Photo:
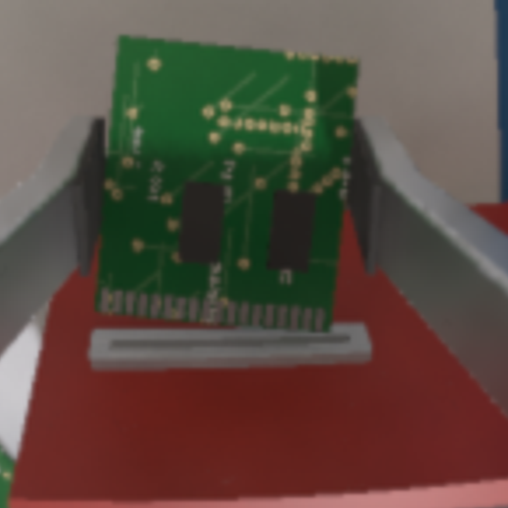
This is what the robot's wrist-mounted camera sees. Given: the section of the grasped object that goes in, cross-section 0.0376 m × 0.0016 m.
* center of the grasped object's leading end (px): (212, 323)
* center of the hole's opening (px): (230, 342)
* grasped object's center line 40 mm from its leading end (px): (236, 73)
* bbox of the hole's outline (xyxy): [109, 334, 350, 348]
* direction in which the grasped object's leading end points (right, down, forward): [-0.10, 0.99, -0.04]
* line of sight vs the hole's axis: 56 degrees
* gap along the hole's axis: 0.003 m
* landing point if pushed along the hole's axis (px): (212, 339)
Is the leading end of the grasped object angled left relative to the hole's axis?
yes
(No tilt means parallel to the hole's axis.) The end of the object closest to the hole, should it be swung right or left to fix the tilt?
It should be swung right.
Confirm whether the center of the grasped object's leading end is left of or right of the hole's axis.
left
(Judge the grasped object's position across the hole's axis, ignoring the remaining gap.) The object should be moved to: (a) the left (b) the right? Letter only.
b
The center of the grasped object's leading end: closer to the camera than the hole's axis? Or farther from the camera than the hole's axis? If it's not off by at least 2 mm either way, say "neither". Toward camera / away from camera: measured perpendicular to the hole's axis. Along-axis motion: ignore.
neither
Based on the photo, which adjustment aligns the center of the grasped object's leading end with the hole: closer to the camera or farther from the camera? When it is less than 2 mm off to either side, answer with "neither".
neither
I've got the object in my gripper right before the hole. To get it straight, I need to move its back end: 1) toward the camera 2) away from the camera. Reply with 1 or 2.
1
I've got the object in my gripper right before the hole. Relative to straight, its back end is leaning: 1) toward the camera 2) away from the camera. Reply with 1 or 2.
2
